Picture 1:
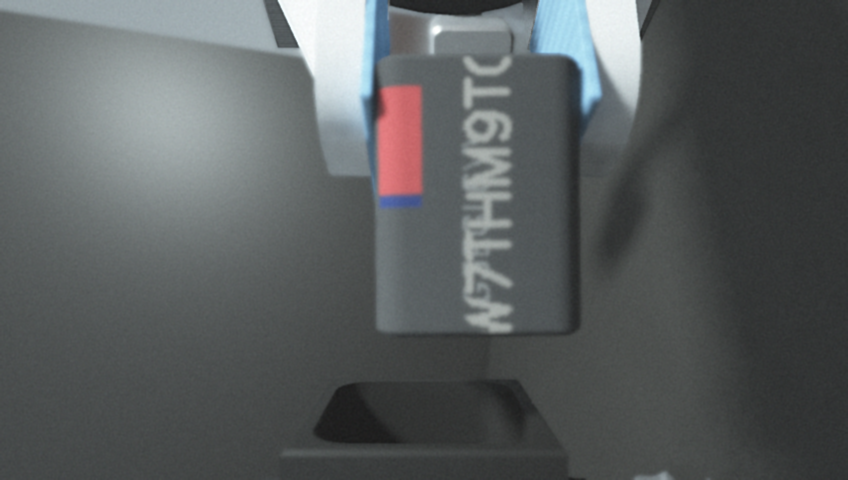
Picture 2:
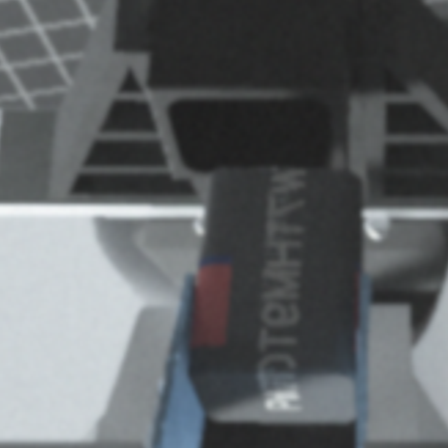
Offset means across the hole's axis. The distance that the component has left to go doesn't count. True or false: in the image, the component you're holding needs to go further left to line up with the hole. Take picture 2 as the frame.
True
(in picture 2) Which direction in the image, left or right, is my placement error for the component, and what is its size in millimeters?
Right, 5 mm
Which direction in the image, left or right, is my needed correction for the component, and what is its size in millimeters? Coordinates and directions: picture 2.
Left, 5 mm
